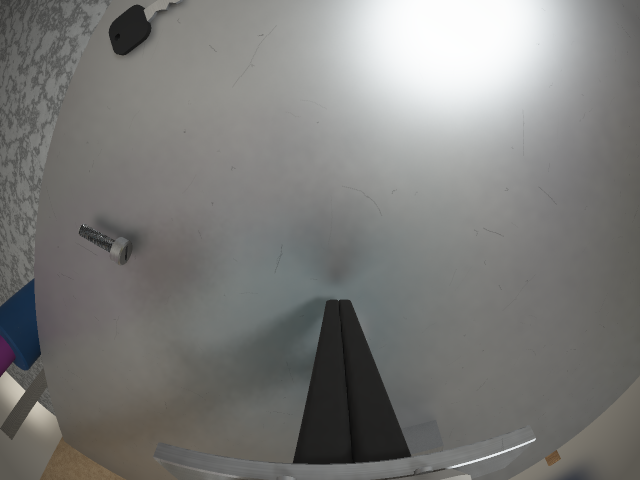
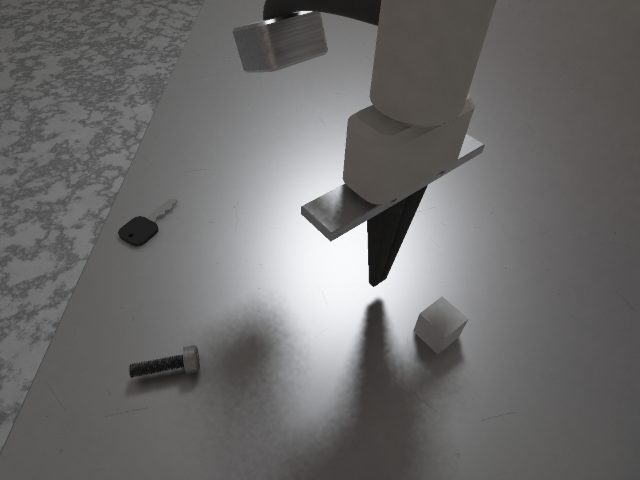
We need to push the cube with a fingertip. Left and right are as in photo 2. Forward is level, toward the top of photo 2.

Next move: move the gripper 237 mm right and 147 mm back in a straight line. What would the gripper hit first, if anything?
The cube
